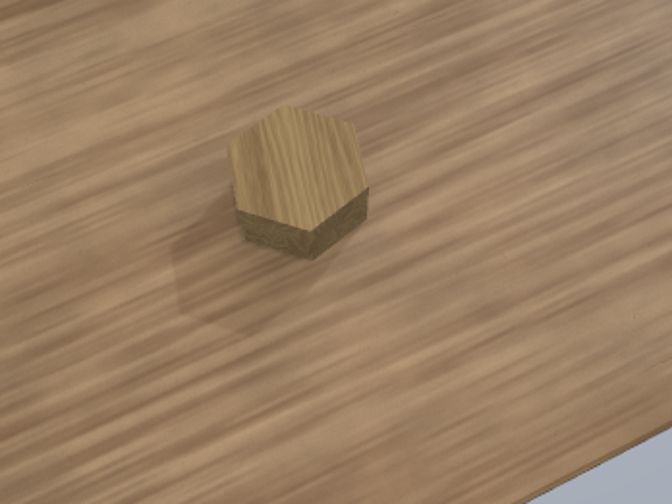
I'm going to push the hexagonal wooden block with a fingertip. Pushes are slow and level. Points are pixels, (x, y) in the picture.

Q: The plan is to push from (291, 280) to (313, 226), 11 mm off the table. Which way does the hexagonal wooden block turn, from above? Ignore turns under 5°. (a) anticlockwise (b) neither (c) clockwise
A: a
